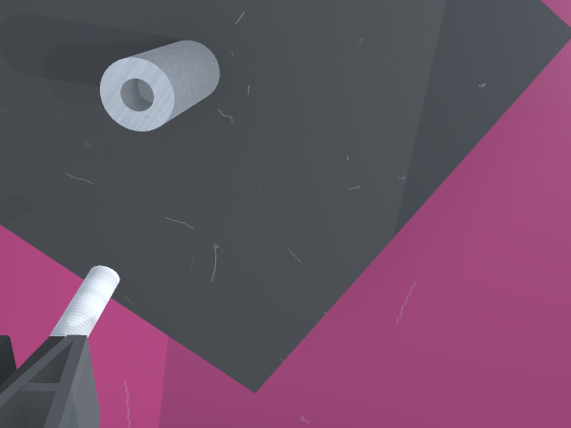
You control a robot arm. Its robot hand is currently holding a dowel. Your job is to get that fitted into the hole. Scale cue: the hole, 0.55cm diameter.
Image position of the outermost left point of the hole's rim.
[120, 95]
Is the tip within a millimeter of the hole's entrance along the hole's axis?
no
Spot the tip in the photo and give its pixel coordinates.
[104, 276]
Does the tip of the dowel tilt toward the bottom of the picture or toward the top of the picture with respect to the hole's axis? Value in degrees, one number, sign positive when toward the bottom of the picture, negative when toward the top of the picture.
-18.9
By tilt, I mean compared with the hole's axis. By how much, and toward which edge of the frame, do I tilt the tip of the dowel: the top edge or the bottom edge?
18.9° toward the bottom edge
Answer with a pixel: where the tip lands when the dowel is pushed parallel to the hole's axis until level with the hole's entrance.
[140, 240]
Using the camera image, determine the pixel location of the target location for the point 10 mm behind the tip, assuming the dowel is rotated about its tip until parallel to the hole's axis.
[74, 306]
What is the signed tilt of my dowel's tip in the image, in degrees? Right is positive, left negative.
3.5°
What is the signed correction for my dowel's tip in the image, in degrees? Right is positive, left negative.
-3.5°
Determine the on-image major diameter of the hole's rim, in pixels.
35 px
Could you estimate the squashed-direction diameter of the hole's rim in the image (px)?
31 px
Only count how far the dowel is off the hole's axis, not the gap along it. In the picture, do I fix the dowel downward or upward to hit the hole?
Fix it upward in the picture.
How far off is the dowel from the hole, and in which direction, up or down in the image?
26.1 mm down
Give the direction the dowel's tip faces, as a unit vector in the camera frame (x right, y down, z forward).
[0.07, -0.62, 0.78]
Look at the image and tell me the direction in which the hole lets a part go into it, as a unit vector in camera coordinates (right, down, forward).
[0.01, -0.34, 0.94]
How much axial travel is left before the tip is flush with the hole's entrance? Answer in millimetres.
14.7 mm
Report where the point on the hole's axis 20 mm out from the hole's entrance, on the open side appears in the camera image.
[81, 121]
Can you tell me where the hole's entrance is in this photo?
[137, 95]
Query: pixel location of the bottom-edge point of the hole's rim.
[139, 111]
